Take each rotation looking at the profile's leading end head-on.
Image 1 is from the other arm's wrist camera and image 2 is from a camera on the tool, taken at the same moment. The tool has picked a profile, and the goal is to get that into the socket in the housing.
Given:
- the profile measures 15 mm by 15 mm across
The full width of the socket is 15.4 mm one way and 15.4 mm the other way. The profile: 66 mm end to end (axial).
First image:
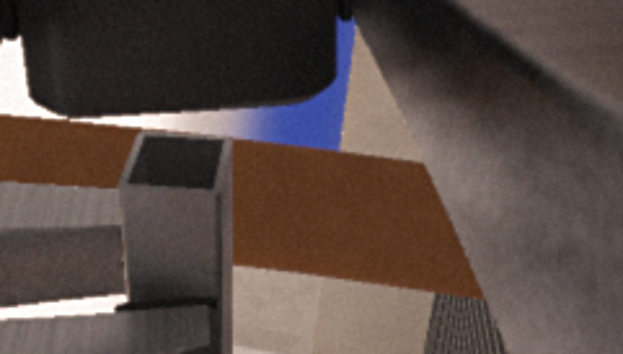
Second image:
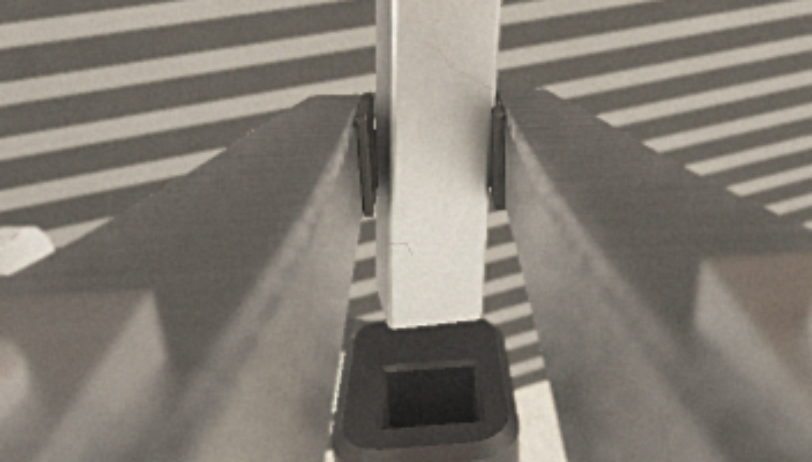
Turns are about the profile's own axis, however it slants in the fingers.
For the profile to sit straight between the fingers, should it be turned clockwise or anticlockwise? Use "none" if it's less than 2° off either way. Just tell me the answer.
anticlockwise
